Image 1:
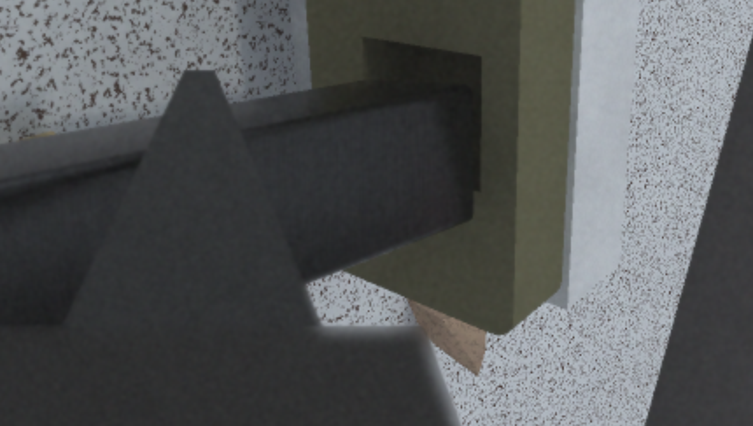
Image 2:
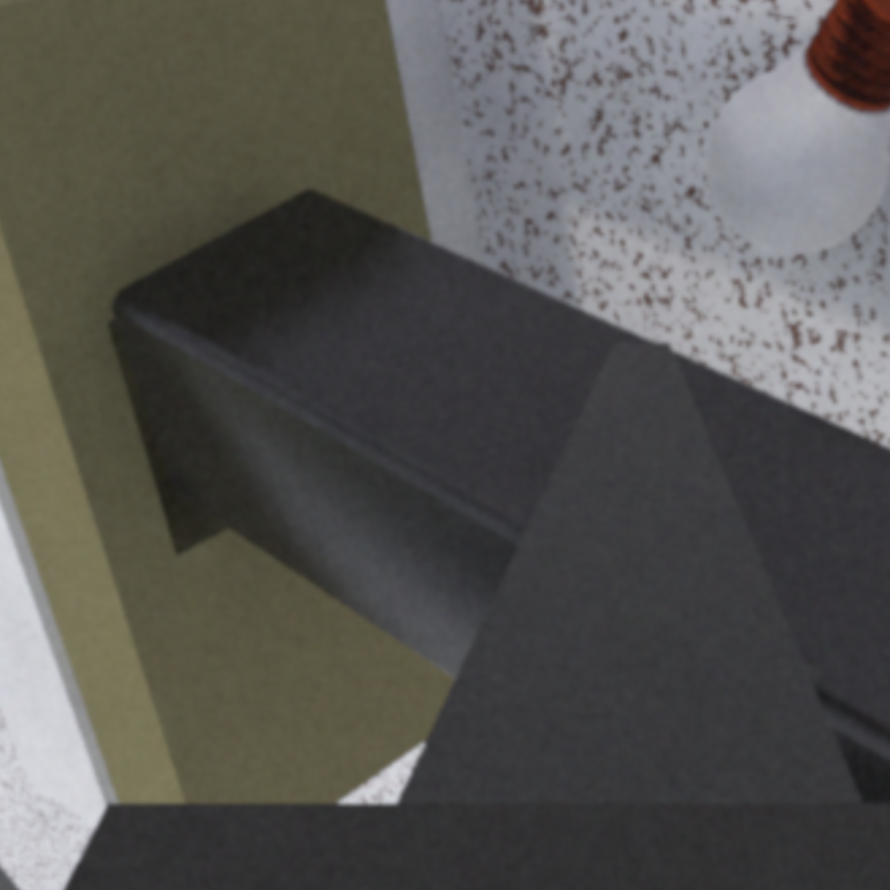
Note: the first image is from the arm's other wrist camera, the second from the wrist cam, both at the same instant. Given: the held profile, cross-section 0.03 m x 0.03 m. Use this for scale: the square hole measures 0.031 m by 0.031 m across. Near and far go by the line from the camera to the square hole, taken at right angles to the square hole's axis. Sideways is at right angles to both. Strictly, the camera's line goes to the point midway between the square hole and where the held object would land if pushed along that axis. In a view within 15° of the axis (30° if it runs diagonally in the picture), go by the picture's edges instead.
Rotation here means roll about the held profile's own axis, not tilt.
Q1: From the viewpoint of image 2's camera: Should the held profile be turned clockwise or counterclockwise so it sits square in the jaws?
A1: Clockwise
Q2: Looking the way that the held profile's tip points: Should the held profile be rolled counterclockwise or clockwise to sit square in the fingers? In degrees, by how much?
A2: 14° clockwise
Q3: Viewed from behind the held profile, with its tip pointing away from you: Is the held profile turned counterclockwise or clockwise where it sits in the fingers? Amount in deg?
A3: 14° counterclockwise
